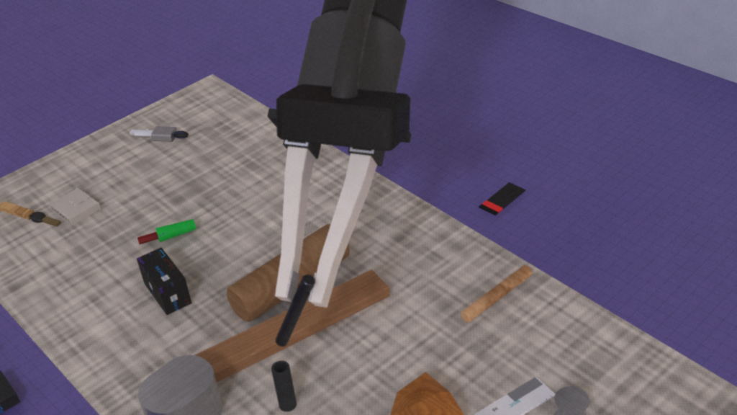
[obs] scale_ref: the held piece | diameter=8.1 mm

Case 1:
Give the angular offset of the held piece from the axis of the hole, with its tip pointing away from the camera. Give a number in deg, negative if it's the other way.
12

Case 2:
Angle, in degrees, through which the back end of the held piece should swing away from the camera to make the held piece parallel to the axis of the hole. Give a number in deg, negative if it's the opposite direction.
12

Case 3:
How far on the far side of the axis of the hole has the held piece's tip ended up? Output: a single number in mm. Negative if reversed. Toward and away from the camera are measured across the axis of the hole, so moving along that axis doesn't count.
5.2

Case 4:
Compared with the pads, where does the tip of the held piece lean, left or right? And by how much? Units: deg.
24° left

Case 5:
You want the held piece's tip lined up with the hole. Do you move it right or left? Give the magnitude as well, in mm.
3.7 mm left

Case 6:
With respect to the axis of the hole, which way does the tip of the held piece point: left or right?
left

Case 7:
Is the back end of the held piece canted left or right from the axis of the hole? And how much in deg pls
21° right

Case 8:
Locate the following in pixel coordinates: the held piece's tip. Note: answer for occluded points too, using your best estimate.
(281, 341)

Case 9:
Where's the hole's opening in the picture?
(280, 367)

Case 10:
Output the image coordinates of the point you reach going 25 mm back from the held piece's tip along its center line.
(291, 318)

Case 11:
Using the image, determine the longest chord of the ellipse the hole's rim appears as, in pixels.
13

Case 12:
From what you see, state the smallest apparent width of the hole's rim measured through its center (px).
10

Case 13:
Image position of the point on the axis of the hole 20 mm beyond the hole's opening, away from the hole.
(275, 345)

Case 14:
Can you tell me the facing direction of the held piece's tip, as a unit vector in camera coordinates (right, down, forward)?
[-0.31, 0.66, 0.68]

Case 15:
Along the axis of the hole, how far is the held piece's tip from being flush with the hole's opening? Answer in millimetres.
17.1 mm

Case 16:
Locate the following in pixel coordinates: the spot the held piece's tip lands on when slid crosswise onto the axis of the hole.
(276, 348)

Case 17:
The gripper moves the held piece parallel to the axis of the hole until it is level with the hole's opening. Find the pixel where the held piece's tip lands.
(284, 360)

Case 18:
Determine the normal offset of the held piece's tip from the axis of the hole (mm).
6.4

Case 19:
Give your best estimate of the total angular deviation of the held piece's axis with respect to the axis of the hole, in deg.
24
